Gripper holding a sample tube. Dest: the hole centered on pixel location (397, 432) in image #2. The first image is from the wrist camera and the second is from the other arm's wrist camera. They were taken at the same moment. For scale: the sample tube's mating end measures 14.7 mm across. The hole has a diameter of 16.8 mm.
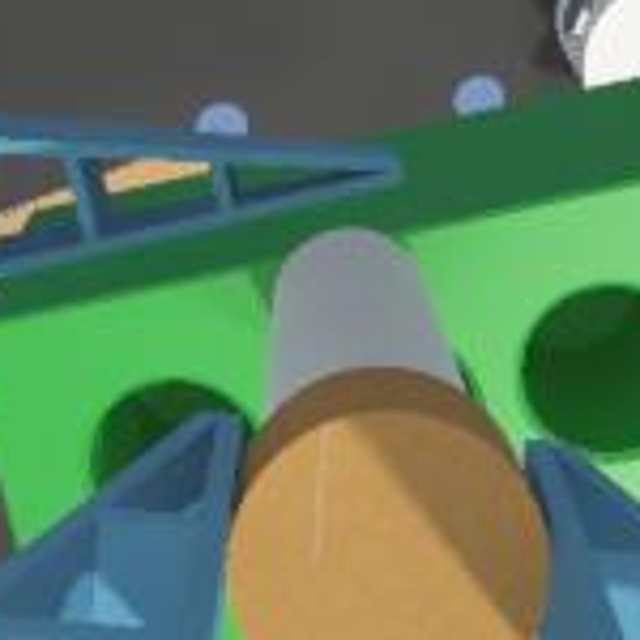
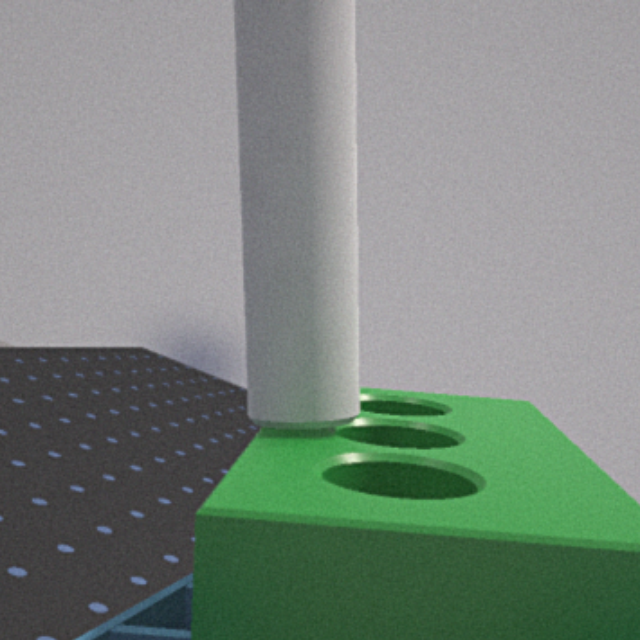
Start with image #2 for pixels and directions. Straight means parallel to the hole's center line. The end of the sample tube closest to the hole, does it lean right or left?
It leans right.
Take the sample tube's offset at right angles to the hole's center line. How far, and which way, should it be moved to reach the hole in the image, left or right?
12.5 mm right
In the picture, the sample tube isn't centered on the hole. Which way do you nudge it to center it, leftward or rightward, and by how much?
Rightward, 12.5 mm
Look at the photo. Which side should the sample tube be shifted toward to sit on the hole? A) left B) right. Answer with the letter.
B
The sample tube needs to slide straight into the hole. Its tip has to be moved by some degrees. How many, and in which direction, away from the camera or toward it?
2 degrees, away from the camera.
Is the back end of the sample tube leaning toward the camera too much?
No
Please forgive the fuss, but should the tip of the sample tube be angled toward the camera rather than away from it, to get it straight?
No
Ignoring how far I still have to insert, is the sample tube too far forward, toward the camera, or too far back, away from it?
It's too far forward.
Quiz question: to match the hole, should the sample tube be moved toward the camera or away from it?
Away from it
